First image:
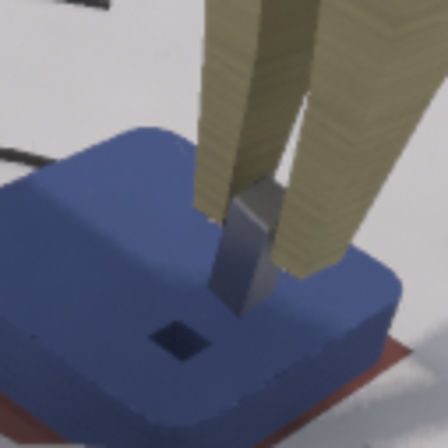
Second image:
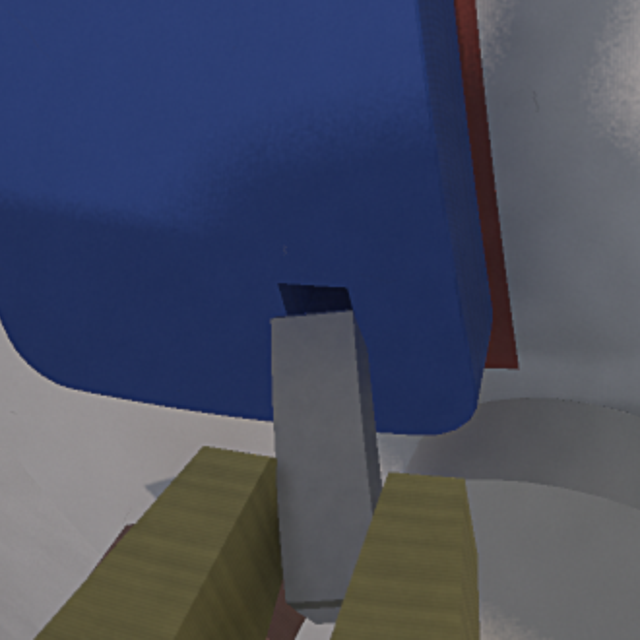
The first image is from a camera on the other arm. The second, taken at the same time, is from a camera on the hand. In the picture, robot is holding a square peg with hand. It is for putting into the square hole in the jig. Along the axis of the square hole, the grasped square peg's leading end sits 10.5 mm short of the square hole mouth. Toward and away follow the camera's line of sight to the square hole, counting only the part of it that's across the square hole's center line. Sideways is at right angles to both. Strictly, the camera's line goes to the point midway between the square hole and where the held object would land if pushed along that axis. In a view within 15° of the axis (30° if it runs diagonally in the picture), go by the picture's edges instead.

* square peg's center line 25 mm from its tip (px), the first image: (264, 214)
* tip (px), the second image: (320, 329)
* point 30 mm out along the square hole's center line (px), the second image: (235, 519)
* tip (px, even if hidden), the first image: (239, 291)

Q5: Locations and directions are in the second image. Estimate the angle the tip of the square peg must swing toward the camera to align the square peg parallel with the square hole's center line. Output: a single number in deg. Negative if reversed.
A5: -12
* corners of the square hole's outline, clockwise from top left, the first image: (146, 336), (177, 319), (213, 344), (182, 362)
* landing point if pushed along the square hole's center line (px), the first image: (226, 339)

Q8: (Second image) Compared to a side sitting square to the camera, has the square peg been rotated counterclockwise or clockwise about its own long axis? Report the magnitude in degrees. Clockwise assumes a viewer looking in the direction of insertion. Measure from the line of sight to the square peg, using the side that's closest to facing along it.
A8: counterclockwise, 11°
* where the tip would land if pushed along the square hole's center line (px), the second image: (346, 266)
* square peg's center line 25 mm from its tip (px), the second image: (340, 572)
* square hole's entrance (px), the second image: (319, 313)

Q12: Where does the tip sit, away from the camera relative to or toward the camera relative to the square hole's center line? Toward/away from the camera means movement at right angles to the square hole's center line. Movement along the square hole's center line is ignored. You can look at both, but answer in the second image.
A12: toward

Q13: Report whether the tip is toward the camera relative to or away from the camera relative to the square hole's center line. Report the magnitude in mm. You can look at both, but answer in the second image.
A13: toward, 8.5 mm

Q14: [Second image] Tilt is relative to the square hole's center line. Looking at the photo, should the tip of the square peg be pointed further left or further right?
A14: It should be pointed further right.

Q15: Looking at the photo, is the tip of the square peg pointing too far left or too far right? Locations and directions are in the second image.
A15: It's pointing too far left.
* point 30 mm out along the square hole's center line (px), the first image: (216, 196)
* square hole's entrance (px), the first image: (180, 340)

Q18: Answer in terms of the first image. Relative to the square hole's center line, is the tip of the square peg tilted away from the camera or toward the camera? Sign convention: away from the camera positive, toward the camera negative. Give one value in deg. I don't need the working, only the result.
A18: 24

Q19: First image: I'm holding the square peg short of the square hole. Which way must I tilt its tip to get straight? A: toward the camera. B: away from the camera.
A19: A
